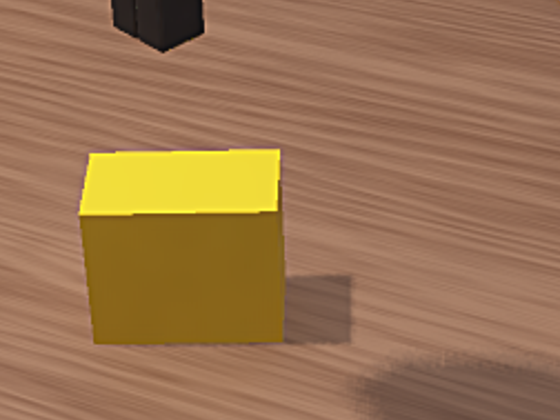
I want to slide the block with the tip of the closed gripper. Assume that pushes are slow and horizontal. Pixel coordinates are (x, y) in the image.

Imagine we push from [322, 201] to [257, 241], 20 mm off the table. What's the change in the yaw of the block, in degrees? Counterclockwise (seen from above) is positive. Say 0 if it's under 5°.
-8
